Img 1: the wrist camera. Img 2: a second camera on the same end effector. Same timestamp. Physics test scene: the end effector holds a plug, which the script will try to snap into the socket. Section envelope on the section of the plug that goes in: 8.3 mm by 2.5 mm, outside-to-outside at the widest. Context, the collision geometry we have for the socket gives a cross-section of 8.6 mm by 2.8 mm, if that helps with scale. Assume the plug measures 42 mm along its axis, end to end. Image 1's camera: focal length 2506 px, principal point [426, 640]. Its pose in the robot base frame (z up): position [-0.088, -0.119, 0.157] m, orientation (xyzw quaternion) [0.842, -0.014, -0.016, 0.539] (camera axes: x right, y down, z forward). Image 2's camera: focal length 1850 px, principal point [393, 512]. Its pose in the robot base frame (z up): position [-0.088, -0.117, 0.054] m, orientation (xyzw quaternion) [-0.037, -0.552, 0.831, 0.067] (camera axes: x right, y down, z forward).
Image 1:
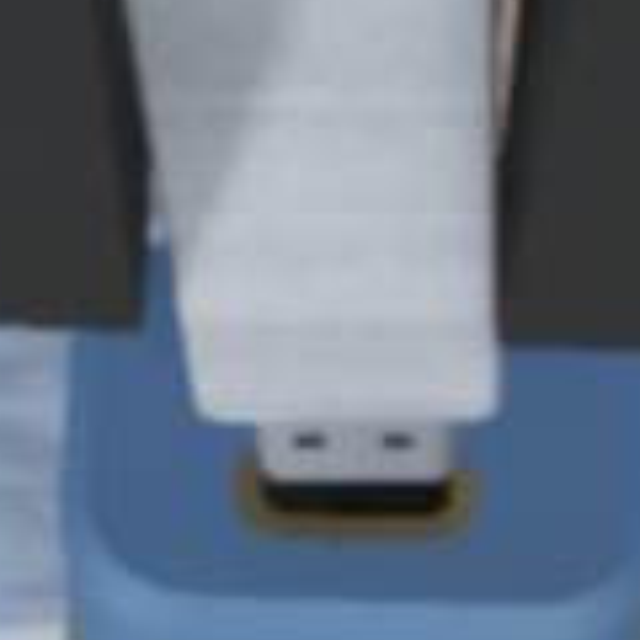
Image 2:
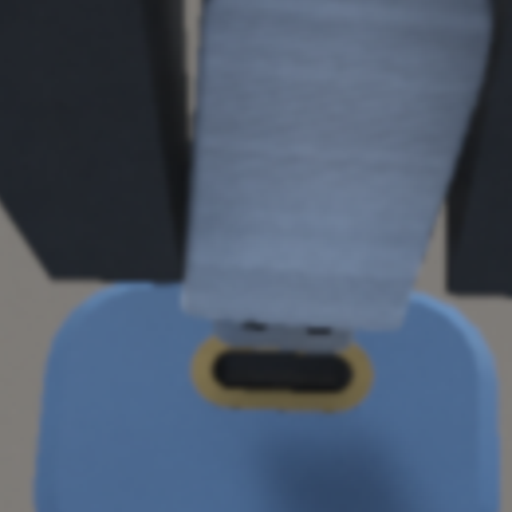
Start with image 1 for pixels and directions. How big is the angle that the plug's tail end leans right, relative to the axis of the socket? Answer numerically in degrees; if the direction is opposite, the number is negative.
-4

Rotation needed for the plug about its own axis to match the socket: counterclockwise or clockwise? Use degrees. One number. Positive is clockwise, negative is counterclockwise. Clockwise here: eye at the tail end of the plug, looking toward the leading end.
0

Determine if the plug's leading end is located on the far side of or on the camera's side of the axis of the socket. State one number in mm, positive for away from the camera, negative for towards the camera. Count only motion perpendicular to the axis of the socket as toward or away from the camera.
-1

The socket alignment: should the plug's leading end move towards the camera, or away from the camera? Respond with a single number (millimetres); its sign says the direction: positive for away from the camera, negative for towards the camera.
1

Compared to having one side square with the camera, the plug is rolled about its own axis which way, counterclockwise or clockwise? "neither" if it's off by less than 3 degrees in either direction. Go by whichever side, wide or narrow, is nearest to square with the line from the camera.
clockwise

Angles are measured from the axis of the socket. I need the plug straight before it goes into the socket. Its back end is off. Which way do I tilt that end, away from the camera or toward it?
Toward the camera.

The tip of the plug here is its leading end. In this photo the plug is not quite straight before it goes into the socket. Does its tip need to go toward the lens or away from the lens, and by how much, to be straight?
Away from the lens, 4°

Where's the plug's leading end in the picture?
[358, 459]

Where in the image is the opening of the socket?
[356, 489]

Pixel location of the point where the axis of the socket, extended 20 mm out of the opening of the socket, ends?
[364, 233]

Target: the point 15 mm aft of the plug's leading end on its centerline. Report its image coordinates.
[339, 240]

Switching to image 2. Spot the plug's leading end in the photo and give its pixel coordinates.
[283, 331]

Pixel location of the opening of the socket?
[282, 371]

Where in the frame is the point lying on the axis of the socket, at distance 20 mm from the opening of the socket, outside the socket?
[288, 190]

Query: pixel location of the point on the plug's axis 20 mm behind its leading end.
[315, 162]

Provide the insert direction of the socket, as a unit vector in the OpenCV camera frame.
[-0.07, 0.39, 0.92]

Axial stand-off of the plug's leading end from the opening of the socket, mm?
4 mm

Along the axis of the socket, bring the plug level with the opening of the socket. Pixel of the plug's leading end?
[282, 362]

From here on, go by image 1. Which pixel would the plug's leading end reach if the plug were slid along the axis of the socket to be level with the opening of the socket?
[356, 501]
